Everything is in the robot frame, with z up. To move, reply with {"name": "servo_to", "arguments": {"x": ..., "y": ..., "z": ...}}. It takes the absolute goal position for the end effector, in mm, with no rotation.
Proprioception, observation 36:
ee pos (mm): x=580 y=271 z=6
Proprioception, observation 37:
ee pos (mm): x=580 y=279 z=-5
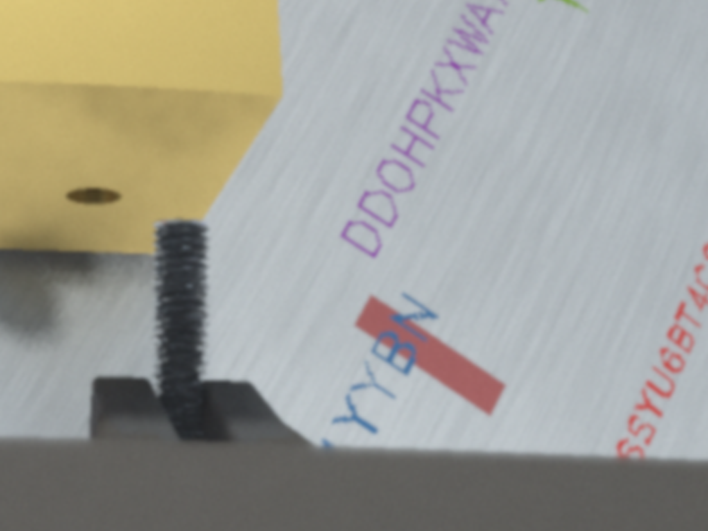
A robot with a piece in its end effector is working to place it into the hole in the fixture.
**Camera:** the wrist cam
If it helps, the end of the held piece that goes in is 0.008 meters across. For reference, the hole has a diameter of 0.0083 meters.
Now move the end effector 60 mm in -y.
{"name": "servo_to", "arguments": {"x": 580, "y": 219, "z": -5}}
